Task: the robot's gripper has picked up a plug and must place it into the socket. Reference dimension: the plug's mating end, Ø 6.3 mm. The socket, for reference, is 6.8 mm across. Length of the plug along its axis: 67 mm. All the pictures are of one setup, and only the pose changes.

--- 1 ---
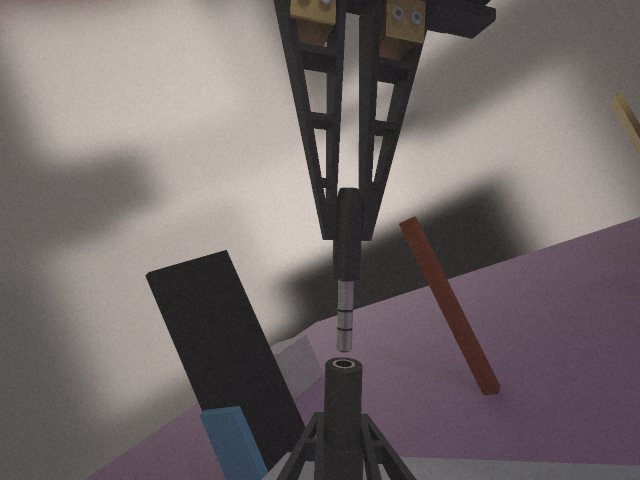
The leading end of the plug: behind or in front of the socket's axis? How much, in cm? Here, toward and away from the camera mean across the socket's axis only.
0.00 cm
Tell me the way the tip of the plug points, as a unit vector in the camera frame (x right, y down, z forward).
[-0.03, 1.00, 0.01]
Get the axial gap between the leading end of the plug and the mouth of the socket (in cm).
0.54

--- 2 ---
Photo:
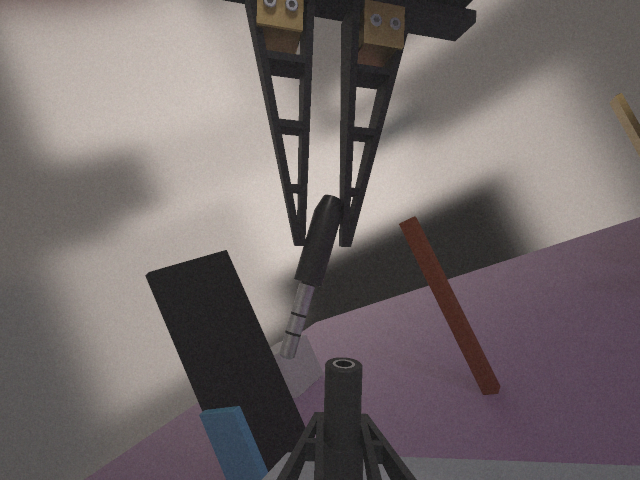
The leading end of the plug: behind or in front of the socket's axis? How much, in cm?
0.78 cm in front
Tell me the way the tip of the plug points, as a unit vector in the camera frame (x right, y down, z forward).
[-0.27, 0.95, -0.16]
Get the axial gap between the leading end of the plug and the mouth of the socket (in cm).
0.49

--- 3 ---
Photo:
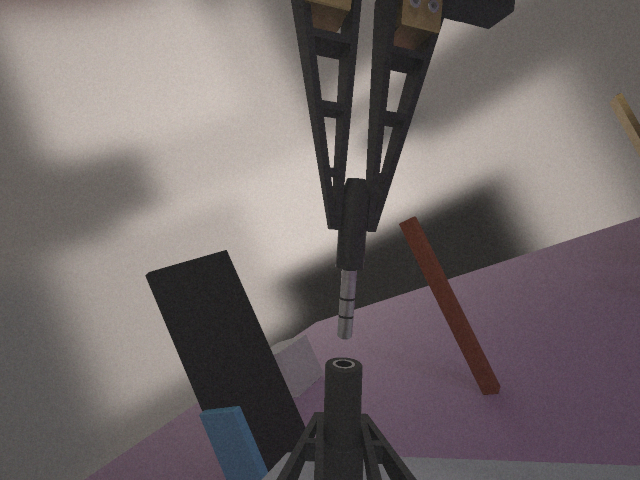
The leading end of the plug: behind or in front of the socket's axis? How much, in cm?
0.39 cm behind
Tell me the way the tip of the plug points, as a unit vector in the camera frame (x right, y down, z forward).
[-0.07, 1.00, 0.06]
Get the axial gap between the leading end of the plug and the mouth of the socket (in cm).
0.97

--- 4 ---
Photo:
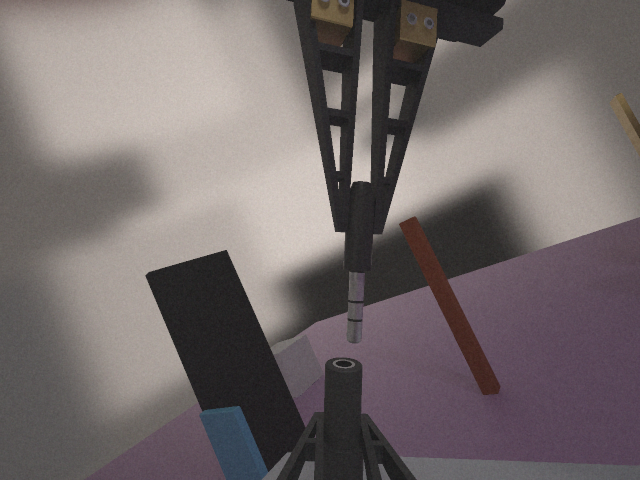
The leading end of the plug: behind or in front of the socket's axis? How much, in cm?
0.18 cm behind
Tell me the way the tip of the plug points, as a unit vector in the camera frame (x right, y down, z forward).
[-0.05, 1.00, -0.03]
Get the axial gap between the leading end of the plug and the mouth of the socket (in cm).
0.87

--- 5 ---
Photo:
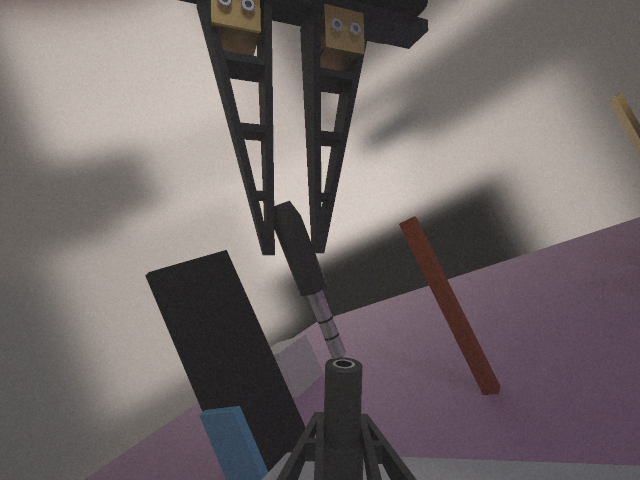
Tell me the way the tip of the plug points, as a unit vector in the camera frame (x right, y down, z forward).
[0.35, 0.93, 0.11]
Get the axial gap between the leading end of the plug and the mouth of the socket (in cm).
0.31

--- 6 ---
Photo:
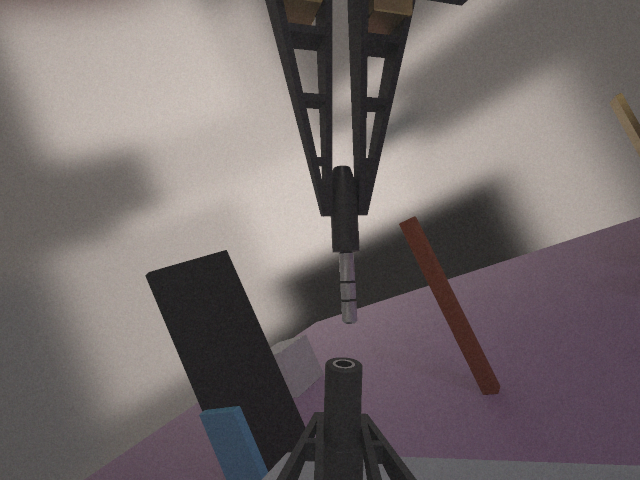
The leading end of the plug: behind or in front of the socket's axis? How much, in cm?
0.17 cm behind
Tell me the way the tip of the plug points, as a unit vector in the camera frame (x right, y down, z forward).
[0.04, 0.99, -0.12]
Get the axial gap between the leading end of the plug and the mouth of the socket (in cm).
1.65

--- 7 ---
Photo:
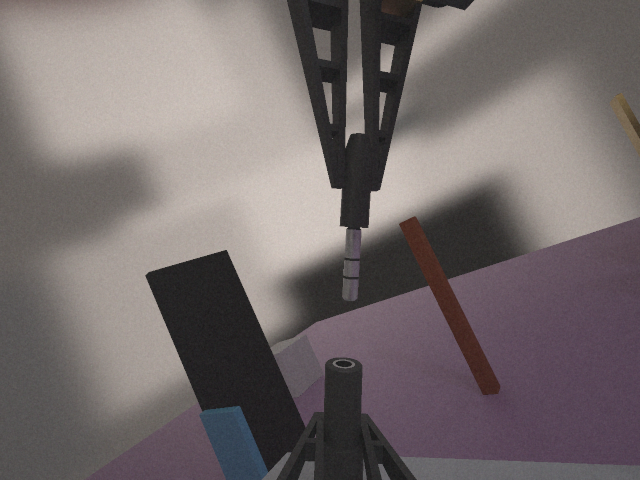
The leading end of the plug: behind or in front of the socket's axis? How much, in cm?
0.05 cm behind
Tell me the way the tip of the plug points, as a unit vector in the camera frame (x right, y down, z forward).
[-0.05, 1.00, 0.06]
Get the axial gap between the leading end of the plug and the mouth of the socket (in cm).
2.65

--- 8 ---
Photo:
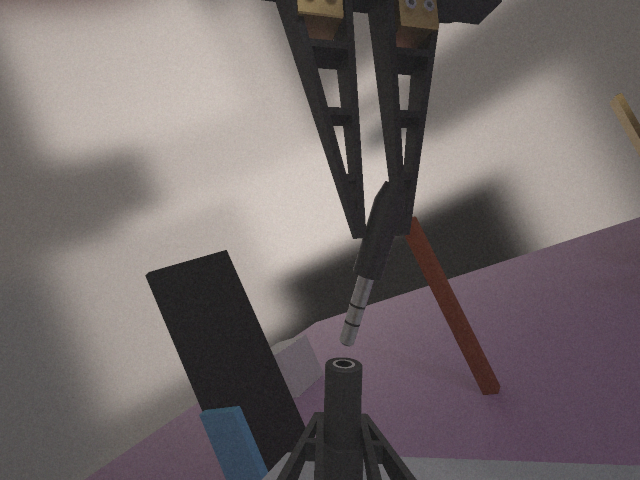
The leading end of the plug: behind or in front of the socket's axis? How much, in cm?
0.12 cm in front
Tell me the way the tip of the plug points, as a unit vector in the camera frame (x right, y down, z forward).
[-0.27, 0.95, 0.15]
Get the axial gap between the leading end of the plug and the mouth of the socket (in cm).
0.89
